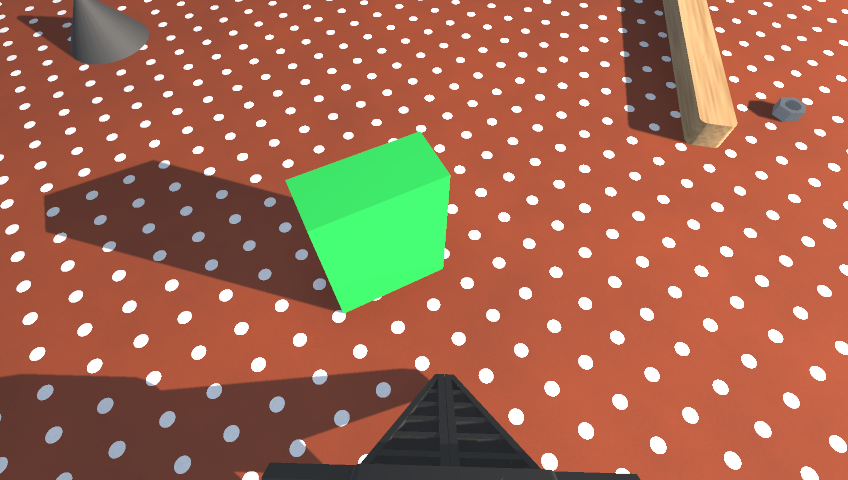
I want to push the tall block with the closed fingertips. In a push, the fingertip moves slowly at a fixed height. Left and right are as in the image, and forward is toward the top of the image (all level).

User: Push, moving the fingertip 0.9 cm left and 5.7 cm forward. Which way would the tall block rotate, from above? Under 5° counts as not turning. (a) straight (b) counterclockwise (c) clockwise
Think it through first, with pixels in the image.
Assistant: The push goes from (444, 383) to (420, 252).
In the image, it goes mostly up.
The center of mass is at (377, 232). Projected to the push's height, it's at (383, 265).
The push's line passes right of the center of mass.
Pushing up, right of the center of mass, turns it counterclockwise.
Answer: b
